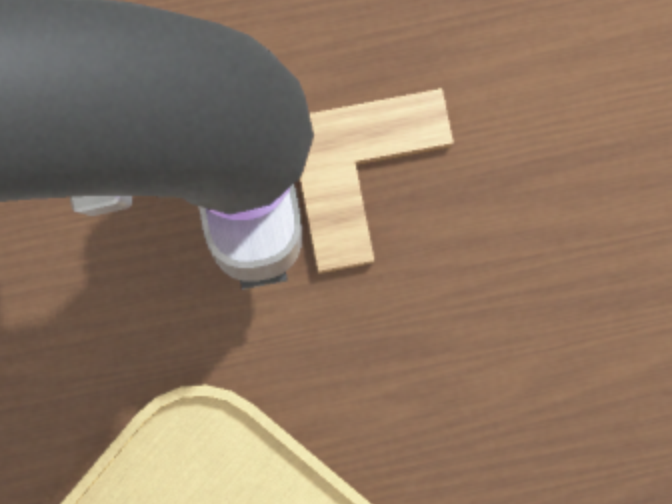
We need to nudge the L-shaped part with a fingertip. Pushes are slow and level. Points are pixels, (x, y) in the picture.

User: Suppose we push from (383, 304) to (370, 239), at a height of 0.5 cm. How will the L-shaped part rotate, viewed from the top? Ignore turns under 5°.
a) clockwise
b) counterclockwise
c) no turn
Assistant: c
